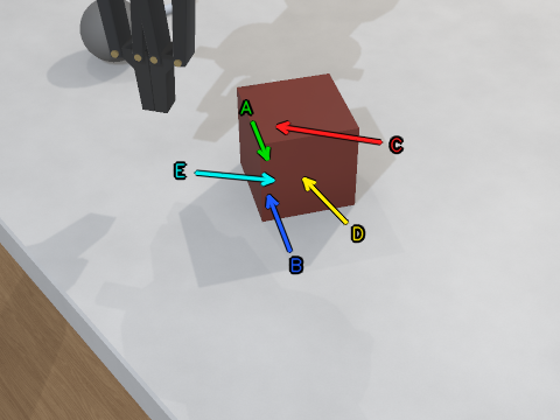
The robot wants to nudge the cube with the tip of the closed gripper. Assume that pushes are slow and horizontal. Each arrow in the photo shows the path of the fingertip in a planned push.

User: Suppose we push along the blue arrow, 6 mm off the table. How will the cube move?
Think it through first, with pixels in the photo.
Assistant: The push goes from [289, 250] to [268, 196].
In the photo, it goes mostly up.
The center of mass is at [296, 146]. Projected to the push's height, it's at [296, 176].
The push's line passes left of the center of mass.
Pushing up, left of the center of mass, turns it clockwise.
Answer: It slides, and turns clockwise by about 30° (seen from above).
